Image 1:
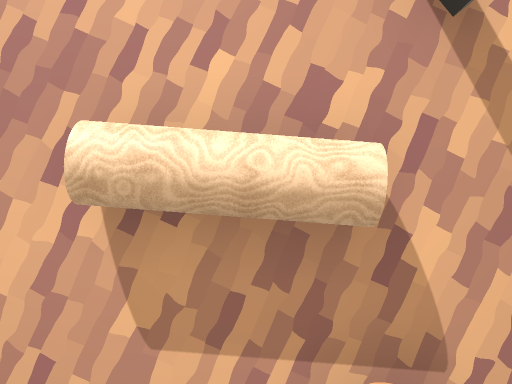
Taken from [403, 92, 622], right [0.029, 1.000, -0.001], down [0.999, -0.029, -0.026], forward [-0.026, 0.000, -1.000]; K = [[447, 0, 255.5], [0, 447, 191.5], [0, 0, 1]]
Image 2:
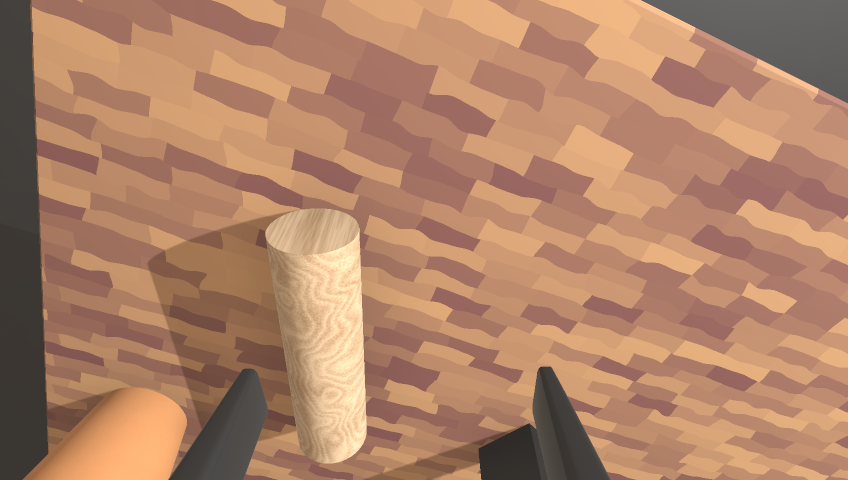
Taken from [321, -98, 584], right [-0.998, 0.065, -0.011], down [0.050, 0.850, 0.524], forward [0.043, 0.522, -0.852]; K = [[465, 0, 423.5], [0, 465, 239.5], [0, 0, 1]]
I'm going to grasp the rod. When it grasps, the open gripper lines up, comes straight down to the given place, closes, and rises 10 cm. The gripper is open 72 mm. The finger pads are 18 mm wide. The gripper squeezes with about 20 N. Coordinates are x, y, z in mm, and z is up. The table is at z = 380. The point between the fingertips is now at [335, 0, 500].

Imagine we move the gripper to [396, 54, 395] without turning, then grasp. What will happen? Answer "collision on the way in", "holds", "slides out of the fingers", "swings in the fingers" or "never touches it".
holds

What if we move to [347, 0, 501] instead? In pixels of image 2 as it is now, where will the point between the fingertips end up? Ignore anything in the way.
[352, 394]

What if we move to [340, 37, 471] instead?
[398, 396]

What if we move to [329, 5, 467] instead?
[425, 321]

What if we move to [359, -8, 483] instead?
[315, 328]

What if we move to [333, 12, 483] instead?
[411, 372]

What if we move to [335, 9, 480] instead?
[404, 361]
